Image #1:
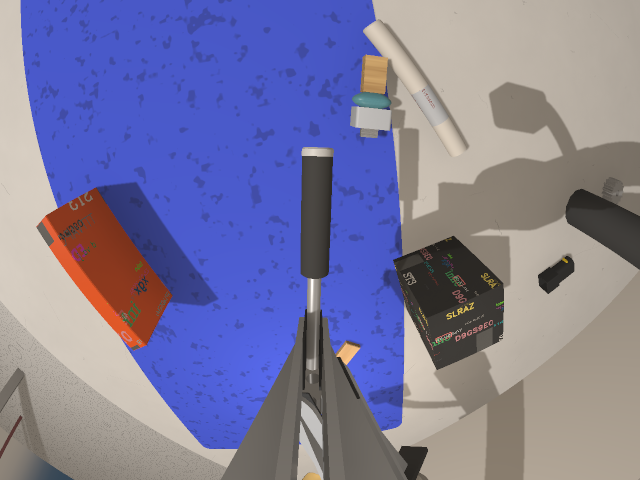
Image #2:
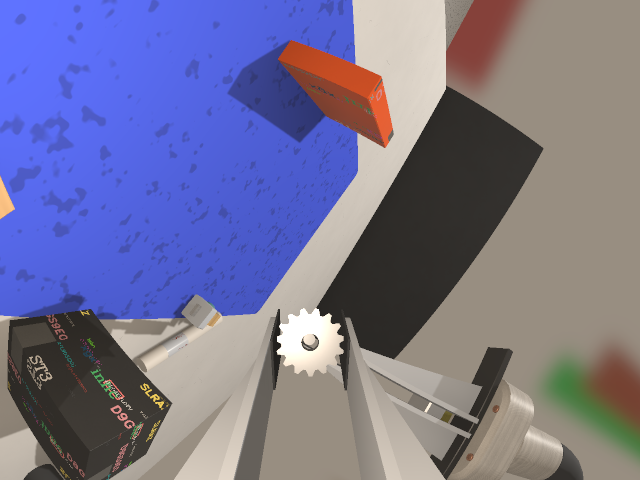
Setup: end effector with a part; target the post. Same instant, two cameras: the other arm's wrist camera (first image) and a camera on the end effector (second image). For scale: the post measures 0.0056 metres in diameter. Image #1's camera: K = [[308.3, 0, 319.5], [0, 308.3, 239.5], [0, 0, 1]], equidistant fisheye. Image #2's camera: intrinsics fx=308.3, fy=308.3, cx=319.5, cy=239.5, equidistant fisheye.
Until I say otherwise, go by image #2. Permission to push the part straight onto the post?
No. Swing the part's rear end 5° right, pivoting on its leading end. Then guide it straight on.
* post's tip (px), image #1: [312, 366]
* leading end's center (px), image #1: [313, 378]
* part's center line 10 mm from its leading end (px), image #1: [314, 391]
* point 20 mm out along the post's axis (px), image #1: [311, 396]
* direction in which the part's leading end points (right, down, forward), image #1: [-0.02, -0.94, -0.35]
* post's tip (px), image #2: [309, 339]
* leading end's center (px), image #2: [310, 341]
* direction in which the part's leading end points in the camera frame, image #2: [-0.03, 0.29, 0.96]
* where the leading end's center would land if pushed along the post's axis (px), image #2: [308, 340]
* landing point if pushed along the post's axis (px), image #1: [313, 366]
